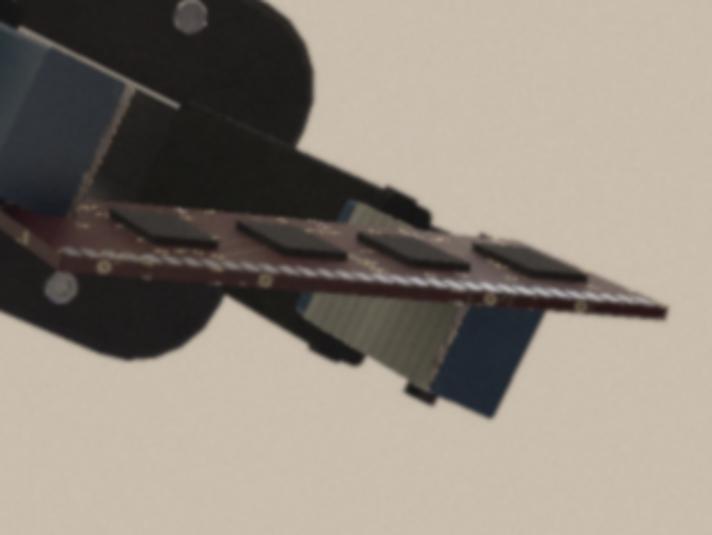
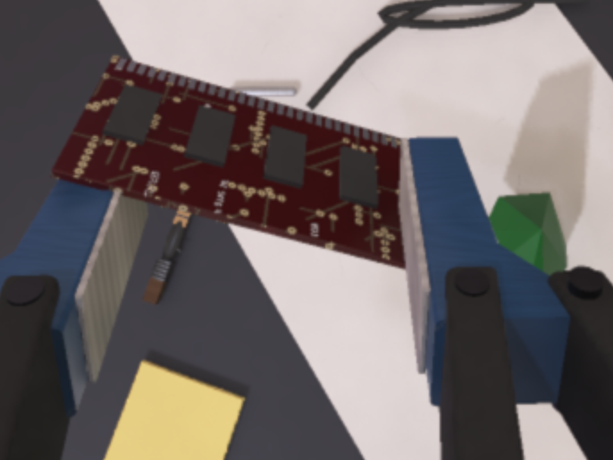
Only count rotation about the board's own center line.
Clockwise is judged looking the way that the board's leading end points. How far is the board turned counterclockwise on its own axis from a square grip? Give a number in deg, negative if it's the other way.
-18.8
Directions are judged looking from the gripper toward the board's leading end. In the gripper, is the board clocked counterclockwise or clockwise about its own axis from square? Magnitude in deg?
18.8° clockwise
